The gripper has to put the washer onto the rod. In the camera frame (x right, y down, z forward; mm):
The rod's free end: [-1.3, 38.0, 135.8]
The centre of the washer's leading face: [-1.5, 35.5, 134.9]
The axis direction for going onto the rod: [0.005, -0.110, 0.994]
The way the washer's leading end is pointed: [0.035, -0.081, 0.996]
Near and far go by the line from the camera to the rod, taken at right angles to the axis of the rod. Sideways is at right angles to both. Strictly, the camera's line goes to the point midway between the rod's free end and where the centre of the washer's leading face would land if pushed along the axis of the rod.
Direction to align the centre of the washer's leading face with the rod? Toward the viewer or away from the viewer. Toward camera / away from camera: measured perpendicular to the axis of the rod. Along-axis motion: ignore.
Away
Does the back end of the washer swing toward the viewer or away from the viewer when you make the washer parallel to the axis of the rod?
Away
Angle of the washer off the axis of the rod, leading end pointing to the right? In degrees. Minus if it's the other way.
1.8
